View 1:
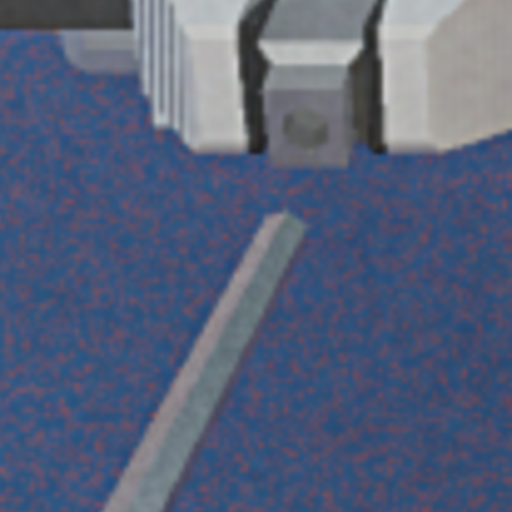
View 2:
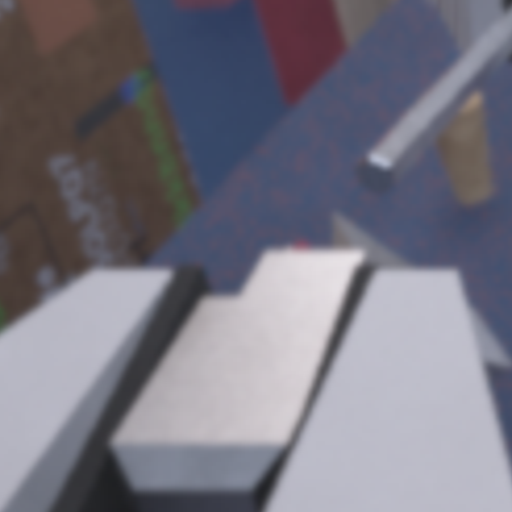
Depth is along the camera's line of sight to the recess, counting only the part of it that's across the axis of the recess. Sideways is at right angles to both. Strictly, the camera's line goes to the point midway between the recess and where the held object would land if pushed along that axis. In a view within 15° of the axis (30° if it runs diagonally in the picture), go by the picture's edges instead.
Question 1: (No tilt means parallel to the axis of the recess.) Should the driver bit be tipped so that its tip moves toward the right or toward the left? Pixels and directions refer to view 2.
Its tip should move toward the right.

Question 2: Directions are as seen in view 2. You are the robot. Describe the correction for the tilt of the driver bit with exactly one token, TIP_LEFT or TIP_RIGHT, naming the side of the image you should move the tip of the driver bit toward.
TIP_RIGHT

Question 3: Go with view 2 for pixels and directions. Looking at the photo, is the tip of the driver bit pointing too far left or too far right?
It's pointing too far left.

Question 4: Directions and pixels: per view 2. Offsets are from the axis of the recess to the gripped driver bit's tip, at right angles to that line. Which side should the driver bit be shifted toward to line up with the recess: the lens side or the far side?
the lens side

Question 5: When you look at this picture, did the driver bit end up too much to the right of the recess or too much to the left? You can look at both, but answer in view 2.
left

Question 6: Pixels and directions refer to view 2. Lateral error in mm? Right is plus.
-1 mm
